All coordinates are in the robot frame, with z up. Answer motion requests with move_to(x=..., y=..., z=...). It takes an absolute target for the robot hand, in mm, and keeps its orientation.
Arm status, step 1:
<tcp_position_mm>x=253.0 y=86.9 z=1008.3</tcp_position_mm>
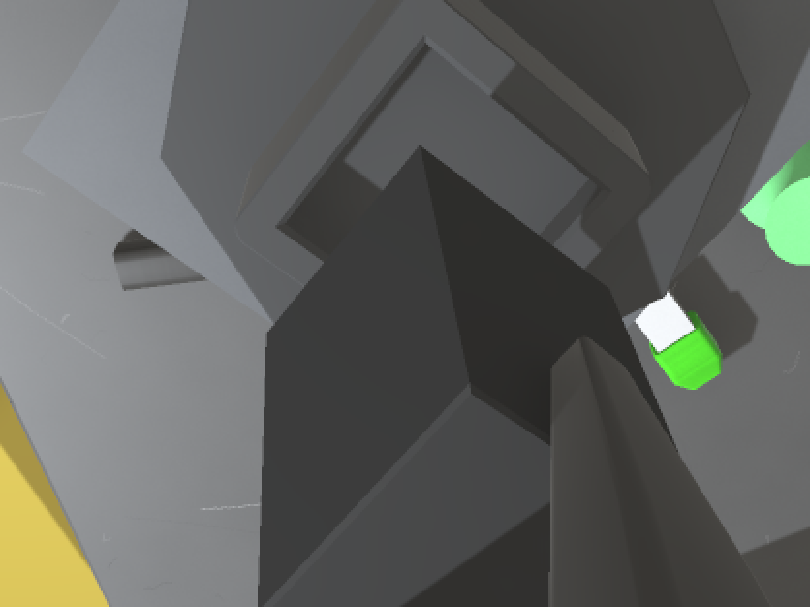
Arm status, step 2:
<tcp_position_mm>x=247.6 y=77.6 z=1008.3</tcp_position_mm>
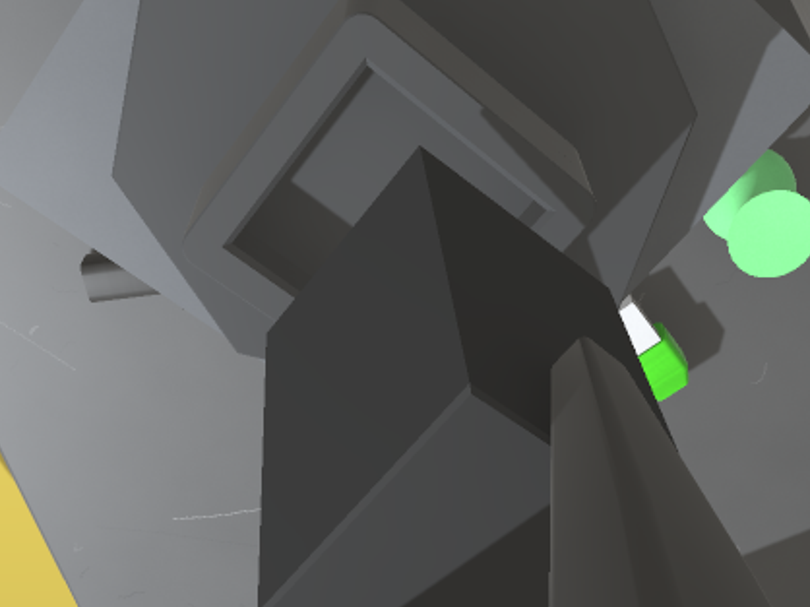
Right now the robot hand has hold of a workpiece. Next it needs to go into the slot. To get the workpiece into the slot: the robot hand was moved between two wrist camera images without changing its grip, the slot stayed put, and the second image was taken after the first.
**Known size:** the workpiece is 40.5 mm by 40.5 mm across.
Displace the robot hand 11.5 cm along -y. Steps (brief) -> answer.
Now at x=247.6 y=77.6 z=1008.3
Move by x=0.0 y=-115.0 z=0.0
x: 247.6 + 0.0 = 247.6
y: 77.6 - 115.0 = -37.4
z: 1008.3 + 0.0 = 1008.3
Final answer: move_to(x=247.6, y=-37.4, z=1008.3)
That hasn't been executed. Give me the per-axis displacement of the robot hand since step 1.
x=-5.4 y=-9.3 z=0.0
